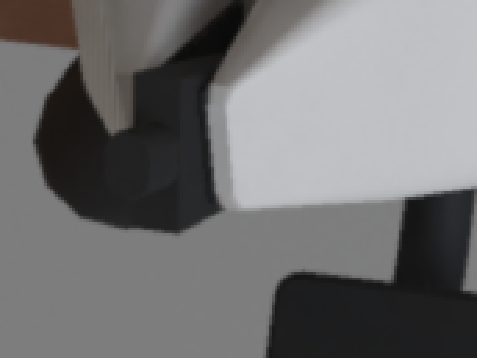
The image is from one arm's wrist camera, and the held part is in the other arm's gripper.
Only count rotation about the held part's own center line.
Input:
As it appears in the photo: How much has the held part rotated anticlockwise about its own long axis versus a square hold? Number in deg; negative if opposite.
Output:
0
